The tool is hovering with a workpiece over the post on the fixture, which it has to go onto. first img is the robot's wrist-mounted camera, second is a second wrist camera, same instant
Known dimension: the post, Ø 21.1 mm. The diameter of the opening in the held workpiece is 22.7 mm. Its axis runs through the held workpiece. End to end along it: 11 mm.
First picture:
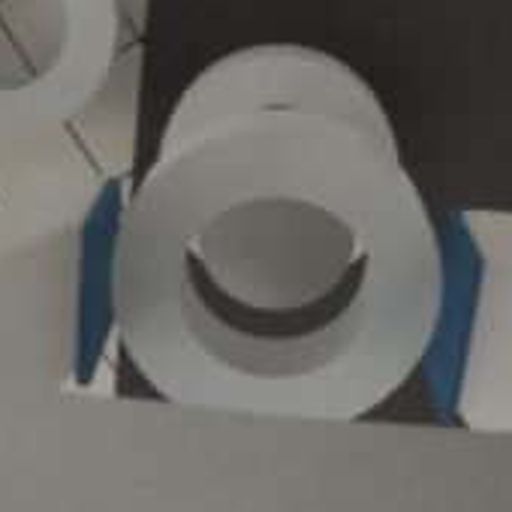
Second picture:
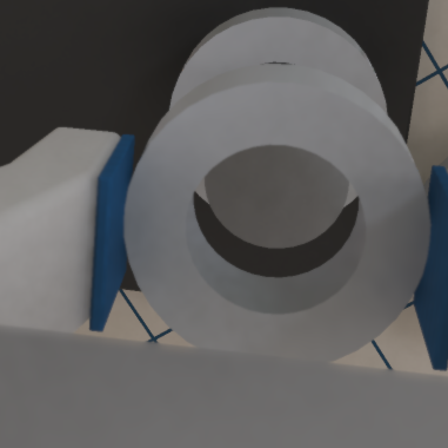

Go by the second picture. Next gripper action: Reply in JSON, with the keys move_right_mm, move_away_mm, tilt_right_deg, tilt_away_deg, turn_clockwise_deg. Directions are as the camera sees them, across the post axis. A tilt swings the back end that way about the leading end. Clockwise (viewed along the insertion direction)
{"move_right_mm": 0.1, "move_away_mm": -0.1, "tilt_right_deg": 0, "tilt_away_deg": 0, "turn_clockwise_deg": 0}
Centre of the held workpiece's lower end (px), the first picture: [276, 257]
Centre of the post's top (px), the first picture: [276, 236]
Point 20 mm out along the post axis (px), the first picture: [275, 294]
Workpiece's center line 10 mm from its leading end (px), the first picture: [275, 287]
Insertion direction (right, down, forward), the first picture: [0.08, -0.22, 0.97]
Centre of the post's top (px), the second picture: [276, 180]
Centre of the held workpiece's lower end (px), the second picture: [275, 200]
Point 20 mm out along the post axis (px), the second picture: [275, 232]
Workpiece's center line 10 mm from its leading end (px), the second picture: [275, 228]
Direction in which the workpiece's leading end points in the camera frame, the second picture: [0.08, -0.22, 0.97]
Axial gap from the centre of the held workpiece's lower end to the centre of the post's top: 8.2 mm
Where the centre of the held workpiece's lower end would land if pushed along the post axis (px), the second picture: [275, 181]
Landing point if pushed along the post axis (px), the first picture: [277, 235]
